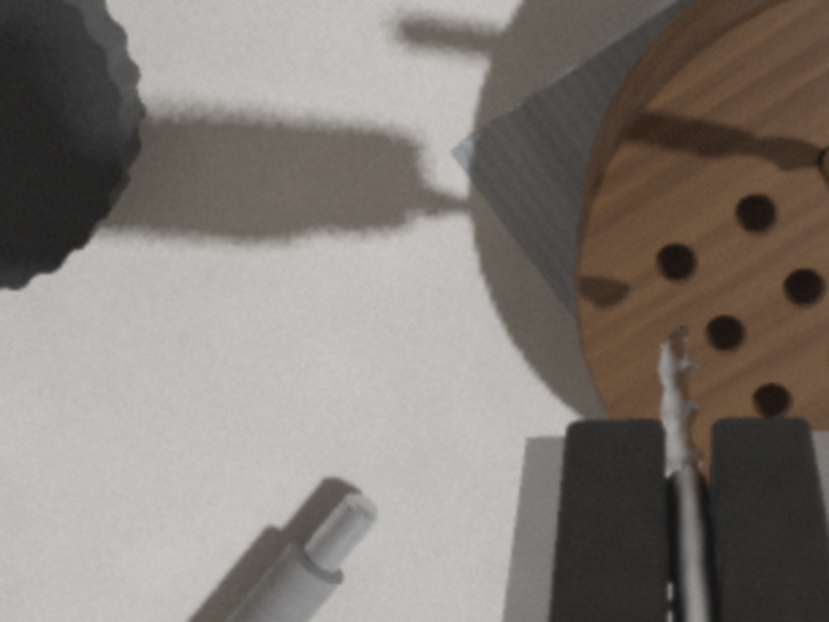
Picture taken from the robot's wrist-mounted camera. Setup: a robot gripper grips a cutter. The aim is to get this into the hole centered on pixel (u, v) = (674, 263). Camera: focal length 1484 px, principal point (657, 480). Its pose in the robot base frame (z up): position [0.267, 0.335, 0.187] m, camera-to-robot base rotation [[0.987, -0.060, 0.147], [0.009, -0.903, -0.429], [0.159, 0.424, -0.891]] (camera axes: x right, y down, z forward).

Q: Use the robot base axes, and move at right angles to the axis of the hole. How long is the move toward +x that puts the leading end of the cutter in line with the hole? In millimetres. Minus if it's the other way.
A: 0
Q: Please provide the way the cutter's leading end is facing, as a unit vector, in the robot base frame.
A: [0.14, 0.07, -0.99]
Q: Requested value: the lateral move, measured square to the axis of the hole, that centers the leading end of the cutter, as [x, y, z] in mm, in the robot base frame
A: [-0.1, 5.2, 0.5]
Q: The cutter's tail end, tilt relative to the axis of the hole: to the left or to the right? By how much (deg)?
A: 0°
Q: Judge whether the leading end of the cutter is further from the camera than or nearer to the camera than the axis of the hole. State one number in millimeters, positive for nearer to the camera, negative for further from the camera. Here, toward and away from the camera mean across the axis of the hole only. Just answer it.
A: -5
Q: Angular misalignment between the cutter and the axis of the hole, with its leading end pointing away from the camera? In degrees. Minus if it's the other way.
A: 1
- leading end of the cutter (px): (676, 337)
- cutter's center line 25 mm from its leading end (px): (683, 441)
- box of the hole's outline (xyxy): [654, 244, 694, 282]
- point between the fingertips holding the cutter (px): (687, 474)
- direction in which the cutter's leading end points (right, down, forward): [-0.02, -0.49, 0.87]
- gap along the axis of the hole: 9 mm
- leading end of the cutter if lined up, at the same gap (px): (676, 294)
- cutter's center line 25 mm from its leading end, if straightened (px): (682, 447)
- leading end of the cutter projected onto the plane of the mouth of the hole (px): (674, 305)
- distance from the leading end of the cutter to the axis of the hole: 5 mm
